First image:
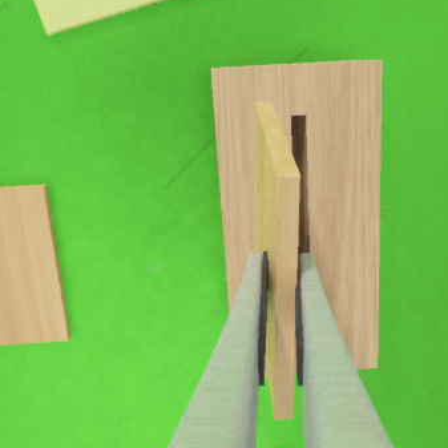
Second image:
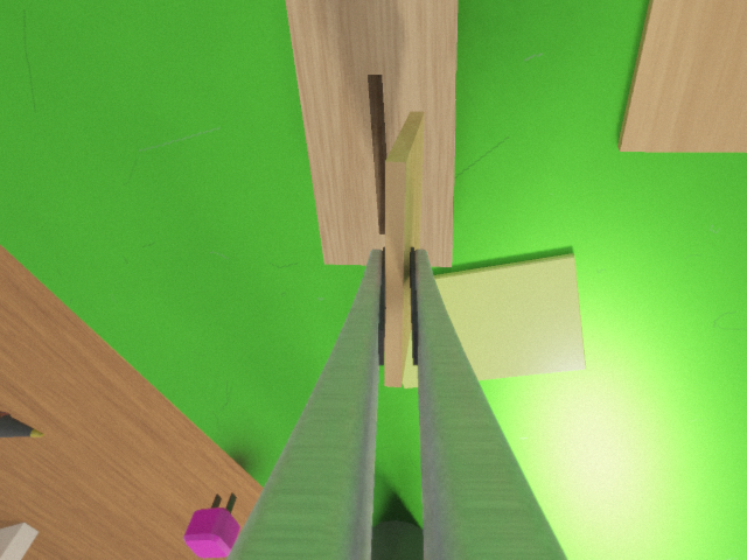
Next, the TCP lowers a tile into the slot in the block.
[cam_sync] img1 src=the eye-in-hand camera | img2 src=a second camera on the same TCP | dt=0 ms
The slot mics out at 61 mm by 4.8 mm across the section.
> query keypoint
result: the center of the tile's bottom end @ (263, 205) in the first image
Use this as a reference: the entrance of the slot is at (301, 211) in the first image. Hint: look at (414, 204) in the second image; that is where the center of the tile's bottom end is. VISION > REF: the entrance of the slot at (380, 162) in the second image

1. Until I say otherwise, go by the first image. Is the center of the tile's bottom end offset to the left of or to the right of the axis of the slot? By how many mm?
Left, 14 mm
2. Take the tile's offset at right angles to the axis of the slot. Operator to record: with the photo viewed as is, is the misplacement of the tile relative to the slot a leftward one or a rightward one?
Leftward
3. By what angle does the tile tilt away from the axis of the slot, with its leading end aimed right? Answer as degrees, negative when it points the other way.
-0.7
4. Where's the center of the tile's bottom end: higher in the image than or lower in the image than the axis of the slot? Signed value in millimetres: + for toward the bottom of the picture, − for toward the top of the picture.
-6
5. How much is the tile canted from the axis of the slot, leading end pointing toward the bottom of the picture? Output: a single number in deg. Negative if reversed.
-9.6
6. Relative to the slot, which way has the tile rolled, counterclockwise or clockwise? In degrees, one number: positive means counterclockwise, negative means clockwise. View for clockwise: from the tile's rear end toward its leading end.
-2.2
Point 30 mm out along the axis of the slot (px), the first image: (314, 235)
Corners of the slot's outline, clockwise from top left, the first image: (290, 115), (306, 114), (311, 297), (297, 298)
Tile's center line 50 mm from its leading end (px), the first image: (281, 289)
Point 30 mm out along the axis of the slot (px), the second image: (368, 202)
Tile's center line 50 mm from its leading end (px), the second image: (398, 269)
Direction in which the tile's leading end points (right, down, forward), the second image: [0.13, -0.46, 0.88]
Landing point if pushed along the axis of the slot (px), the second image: (418, 179)
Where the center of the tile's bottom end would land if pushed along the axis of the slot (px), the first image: (259, 193)
